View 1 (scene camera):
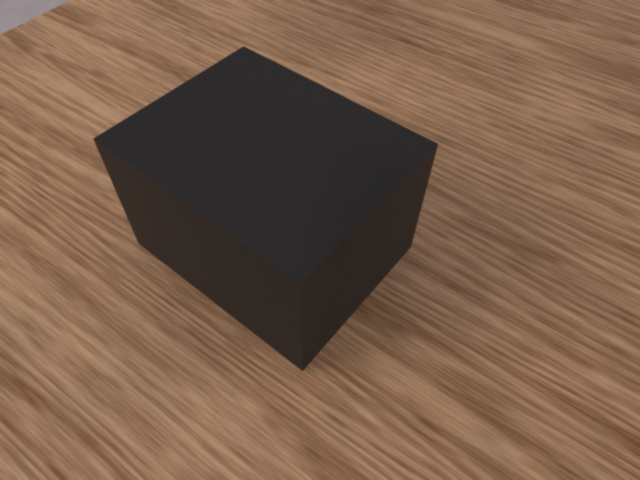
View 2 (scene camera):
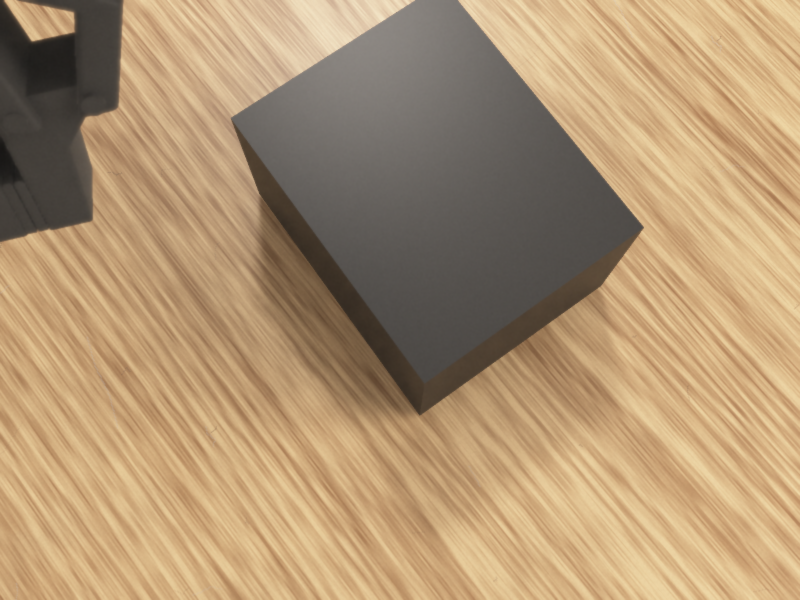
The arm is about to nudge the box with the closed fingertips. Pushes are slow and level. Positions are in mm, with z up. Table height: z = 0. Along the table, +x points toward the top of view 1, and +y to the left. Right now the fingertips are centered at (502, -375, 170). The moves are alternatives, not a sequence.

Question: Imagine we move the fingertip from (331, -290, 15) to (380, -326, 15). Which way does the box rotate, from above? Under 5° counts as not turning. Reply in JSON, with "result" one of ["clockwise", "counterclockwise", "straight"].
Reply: {"result": "counterclockwise"}

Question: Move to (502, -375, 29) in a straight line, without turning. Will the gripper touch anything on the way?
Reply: No

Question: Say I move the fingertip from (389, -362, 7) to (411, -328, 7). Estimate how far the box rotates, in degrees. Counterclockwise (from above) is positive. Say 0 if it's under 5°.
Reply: 0

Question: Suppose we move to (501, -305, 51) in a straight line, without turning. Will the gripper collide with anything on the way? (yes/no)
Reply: yes

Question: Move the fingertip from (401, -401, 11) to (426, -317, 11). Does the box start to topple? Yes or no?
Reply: No

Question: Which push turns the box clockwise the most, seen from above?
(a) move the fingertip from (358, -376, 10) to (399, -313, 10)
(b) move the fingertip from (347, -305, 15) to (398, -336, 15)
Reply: (a)

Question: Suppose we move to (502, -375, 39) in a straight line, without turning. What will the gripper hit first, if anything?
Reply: Nothing

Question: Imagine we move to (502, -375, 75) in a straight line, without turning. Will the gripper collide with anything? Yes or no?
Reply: No
